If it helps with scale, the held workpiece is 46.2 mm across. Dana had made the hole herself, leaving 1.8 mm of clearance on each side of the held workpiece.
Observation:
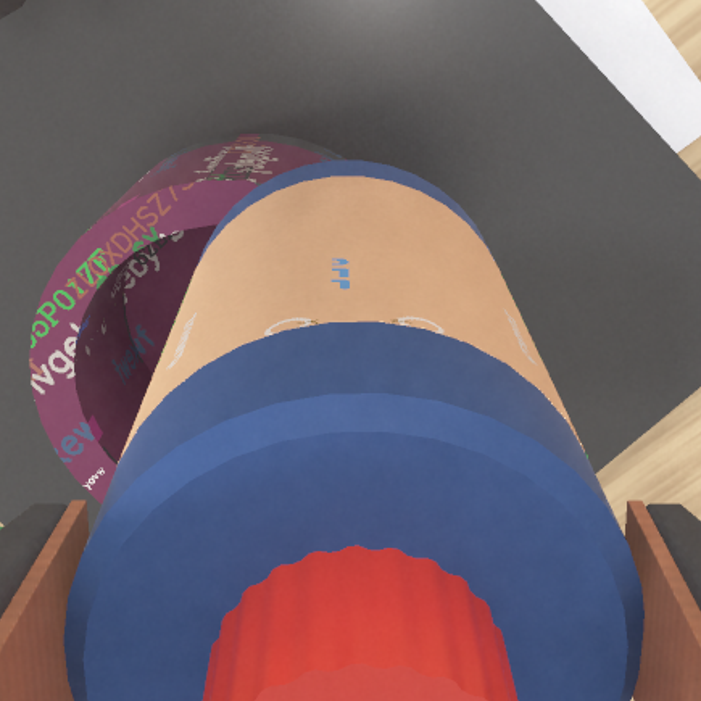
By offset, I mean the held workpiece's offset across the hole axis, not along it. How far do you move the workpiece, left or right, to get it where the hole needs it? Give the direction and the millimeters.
14.8 mm left
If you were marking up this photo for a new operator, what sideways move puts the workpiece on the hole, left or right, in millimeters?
Left, 14.8 mm
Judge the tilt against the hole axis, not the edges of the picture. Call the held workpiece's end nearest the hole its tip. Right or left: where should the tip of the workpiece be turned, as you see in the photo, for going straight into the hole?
right
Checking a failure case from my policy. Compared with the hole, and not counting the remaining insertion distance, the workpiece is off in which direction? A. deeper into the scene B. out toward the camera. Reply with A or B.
B
